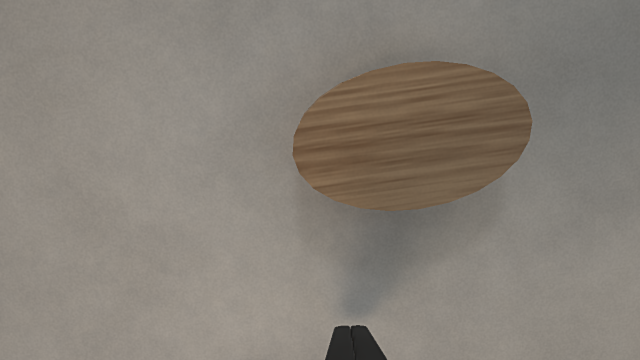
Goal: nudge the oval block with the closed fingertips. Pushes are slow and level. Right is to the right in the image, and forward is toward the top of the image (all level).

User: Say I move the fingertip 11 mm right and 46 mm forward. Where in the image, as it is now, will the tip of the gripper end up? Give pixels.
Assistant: (393, 176)

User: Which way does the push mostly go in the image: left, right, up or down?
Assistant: up

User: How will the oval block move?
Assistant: It slides along with almost no turn.

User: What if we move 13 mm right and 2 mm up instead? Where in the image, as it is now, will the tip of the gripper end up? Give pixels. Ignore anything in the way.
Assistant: (395, 336)
